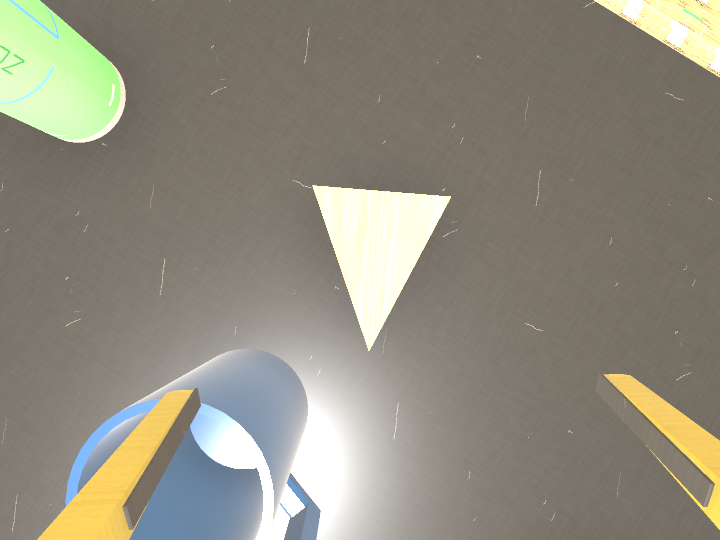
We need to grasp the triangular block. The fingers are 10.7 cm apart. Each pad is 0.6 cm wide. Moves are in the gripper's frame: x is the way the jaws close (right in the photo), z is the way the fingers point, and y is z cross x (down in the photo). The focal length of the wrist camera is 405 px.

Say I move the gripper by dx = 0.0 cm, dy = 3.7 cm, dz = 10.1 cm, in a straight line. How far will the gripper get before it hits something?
About 4.5 cm

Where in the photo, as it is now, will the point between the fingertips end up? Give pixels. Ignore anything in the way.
[378, 333]

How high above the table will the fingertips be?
1.2 cm
